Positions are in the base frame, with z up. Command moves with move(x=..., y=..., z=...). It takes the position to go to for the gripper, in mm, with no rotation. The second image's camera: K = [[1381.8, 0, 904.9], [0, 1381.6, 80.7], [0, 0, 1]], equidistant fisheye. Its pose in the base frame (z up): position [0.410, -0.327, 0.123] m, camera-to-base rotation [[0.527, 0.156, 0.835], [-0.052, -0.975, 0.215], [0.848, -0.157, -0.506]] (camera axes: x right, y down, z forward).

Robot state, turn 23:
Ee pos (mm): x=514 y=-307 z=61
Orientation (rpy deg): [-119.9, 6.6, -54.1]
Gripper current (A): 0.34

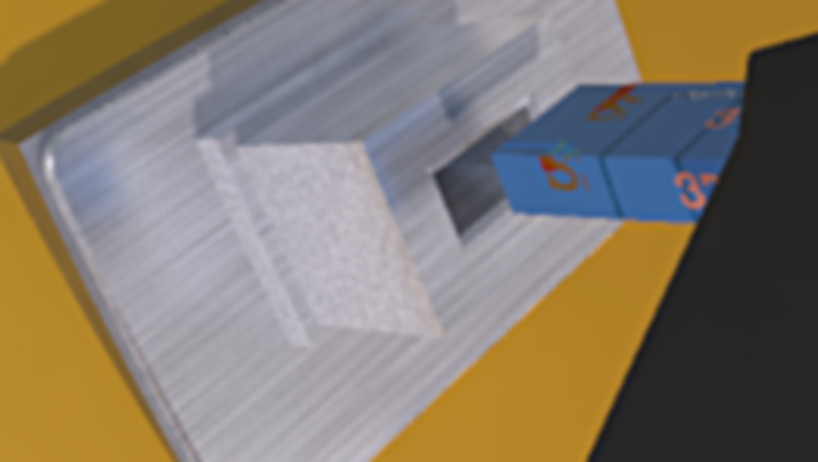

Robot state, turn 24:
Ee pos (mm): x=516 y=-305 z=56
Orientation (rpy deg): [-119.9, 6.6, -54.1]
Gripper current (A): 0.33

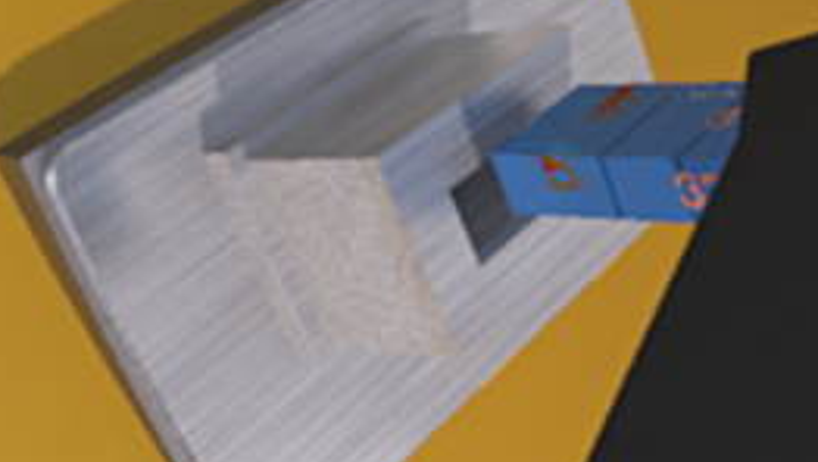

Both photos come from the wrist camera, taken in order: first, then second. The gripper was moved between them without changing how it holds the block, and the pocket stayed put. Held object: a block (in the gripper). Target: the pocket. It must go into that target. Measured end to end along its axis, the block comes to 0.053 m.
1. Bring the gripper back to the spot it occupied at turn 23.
move(x=514, y=-307, z=61)

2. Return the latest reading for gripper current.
0.33 A
